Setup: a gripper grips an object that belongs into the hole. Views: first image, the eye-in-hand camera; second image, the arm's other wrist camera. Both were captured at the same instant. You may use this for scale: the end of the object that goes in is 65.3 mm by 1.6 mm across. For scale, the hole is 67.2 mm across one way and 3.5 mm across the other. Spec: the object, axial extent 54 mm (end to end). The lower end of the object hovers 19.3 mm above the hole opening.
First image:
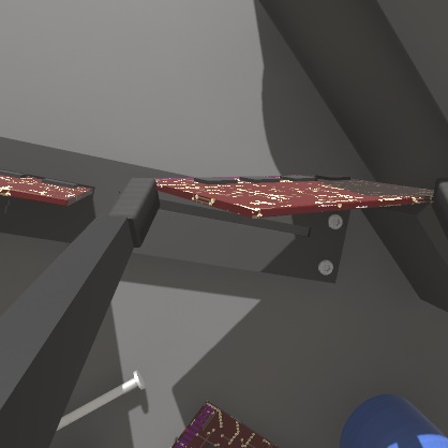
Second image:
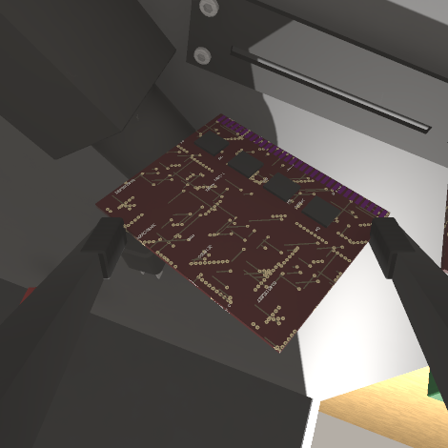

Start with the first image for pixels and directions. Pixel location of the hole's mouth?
(220, 215)
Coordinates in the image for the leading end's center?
(243, 178)
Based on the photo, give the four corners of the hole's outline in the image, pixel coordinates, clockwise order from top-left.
(119, 191), (311, 228), (309, 237), (116, 202)
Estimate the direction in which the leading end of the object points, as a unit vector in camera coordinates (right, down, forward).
[-0.63, -0.12, 0.77]
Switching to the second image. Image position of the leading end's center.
(298, 160)
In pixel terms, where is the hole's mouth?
(330, 90)
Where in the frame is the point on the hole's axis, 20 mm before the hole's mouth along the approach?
(316, 134)
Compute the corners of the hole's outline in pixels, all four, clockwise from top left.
(231, 45), (432, 127), (426, 134), (229, 54)
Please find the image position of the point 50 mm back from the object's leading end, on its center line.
(188, 262)
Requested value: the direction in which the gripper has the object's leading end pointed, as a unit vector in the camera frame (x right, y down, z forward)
[0.63, -0.61, 0.48]
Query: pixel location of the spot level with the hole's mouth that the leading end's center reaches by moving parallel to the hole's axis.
(312, 119)
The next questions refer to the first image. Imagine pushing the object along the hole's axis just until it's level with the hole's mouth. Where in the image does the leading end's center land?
(231, 177)
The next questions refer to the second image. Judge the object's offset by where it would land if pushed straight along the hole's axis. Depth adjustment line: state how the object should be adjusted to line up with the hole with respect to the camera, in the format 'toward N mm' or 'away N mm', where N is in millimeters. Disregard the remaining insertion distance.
toward 13.5 mm
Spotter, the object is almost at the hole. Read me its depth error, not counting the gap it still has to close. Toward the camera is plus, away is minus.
-13.5 mm
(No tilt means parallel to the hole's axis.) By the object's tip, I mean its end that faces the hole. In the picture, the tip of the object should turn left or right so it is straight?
left
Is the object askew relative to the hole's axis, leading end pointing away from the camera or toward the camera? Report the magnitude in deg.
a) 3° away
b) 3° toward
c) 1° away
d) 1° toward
a
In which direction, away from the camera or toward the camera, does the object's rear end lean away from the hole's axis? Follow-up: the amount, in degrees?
Toward, 3°
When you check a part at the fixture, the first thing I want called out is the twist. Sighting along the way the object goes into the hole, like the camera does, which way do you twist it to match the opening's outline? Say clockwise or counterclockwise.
clockwise
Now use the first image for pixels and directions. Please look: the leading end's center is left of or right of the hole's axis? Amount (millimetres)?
Right, 4.0 mm
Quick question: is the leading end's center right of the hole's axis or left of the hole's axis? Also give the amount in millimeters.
Right, 4.0 mm
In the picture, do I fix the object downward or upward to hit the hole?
Fix it downward in the picture.
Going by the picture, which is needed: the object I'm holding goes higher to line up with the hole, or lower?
lower
